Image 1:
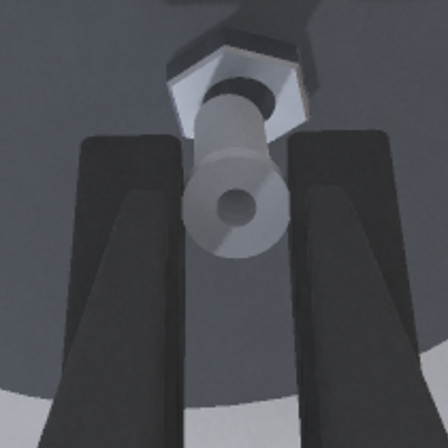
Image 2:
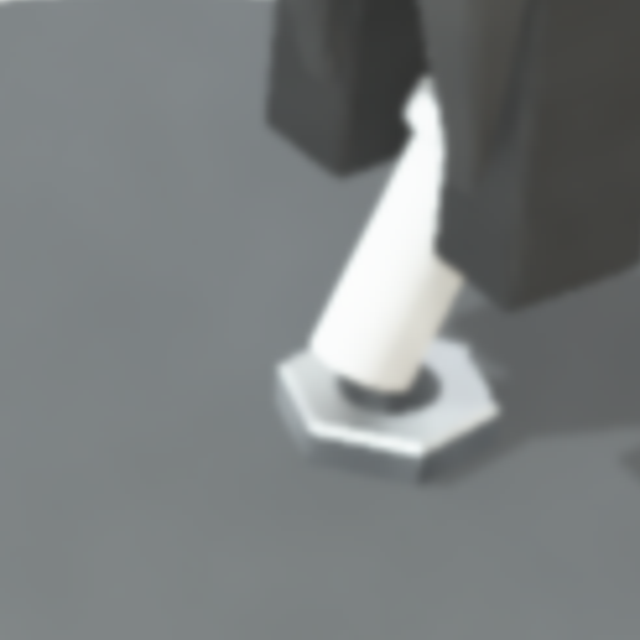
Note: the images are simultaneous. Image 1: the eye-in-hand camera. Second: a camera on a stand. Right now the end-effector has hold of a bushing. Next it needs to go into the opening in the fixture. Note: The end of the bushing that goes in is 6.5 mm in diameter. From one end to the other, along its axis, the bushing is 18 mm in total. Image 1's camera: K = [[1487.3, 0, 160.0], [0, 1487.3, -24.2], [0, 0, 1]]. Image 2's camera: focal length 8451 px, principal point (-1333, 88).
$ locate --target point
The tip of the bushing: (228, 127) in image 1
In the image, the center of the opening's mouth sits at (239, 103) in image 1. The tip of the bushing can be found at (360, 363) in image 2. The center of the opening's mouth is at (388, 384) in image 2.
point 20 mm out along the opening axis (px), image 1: (244, 274)
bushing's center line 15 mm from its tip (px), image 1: (234, 191)
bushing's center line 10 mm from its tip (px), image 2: (428, 229)
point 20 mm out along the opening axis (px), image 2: (414, 123)
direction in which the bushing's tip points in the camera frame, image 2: [-0.35, 0.86, 0.36]
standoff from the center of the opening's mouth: 1.5 mm
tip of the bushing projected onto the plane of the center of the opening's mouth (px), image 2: (358, 383)
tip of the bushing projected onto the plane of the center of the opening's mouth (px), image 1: (228, 116)
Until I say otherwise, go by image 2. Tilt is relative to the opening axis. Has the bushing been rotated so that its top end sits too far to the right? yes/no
yes
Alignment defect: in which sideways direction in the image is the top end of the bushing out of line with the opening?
Right
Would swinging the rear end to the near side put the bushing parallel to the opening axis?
yes
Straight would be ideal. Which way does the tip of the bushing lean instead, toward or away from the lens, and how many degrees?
Toward the lens, 16°
